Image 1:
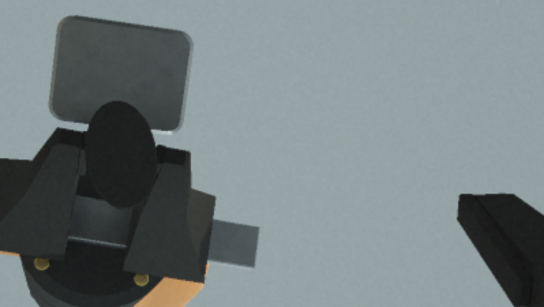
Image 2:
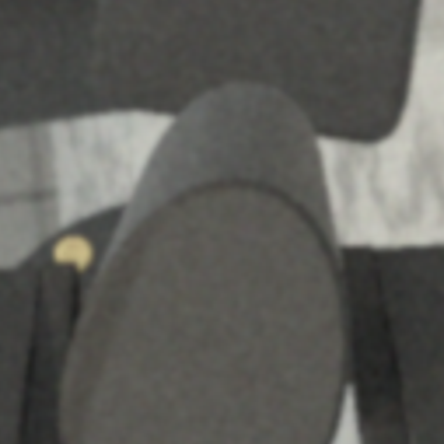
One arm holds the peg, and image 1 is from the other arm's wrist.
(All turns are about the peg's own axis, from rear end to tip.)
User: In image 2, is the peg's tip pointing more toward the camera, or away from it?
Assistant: Away
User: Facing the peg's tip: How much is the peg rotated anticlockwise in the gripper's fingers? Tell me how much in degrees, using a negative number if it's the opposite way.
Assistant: +18
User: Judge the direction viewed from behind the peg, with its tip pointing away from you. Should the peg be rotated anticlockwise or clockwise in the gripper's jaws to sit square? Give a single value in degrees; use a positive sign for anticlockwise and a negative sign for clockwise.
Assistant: +18
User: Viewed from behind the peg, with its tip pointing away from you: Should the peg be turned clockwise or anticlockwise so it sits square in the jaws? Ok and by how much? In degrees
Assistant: 18° anticlockwise
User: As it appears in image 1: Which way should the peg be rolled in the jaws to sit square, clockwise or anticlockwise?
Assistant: Clockwise
